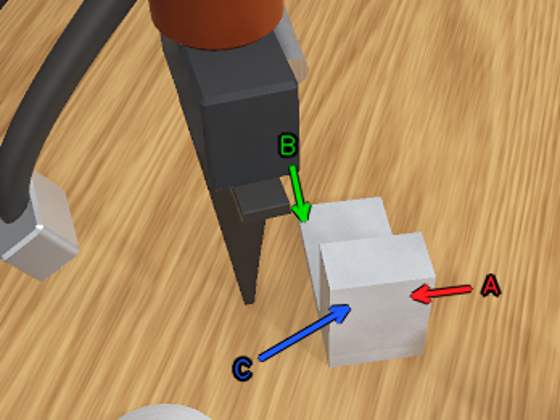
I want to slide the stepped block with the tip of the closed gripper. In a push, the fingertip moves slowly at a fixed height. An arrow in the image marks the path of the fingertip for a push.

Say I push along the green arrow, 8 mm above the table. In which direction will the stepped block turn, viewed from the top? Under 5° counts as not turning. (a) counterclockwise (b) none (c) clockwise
b
